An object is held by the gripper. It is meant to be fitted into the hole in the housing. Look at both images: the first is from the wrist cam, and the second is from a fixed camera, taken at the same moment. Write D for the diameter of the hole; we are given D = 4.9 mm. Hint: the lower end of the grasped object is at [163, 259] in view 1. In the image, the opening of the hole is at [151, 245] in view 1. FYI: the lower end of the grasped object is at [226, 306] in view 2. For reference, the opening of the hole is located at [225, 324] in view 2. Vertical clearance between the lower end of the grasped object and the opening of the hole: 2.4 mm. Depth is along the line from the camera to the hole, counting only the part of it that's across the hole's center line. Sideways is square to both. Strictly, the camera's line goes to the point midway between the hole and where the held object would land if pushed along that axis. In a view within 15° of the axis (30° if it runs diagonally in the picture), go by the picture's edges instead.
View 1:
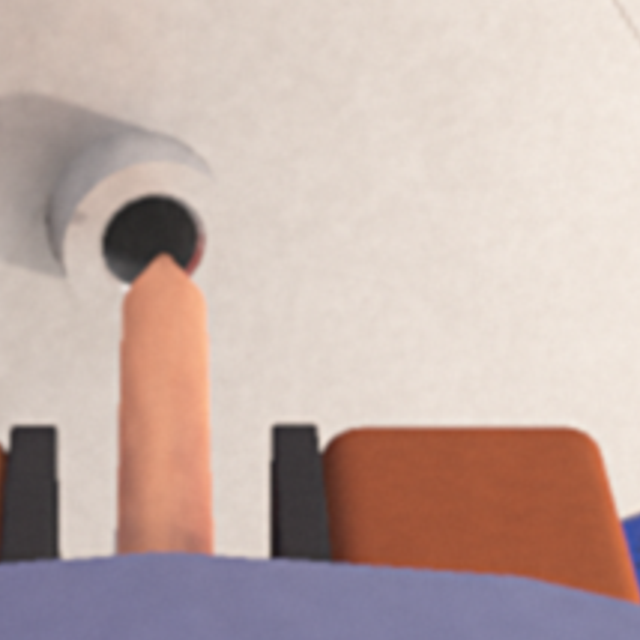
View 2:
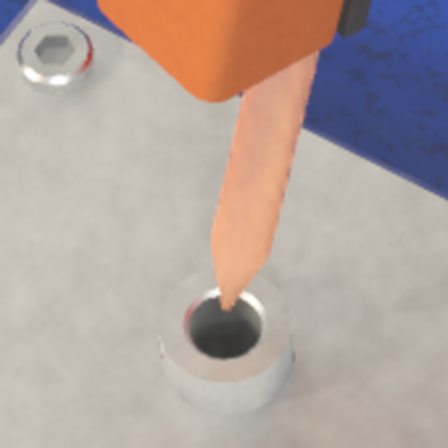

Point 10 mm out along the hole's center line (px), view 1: [203, 331]
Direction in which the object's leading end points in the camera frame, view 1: [-0.01, -0.46, 0.89]
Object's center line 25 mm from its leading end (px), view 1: [164, 500]
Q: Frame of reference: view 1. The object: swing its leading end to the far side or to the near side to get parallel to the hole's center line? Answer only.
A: Near side
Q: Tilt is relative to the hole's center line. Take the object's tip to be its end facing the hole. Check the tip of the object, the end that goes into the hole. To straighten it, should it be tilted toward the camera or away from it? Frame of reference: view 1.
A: Toward the camera
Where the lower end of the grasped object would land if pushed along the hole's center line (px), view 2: [227, 326]
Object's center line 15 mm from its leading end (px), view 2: [263, 147]
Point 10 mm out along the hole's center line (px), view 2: [219, 237]
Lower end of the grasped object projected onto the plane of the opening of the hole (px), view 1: [151, 240]
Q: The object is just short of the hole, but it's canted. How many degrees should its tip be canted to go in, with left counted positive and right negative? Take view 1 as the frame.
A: +12°
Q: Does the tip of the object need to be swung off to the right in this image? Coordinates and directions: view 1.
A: No.
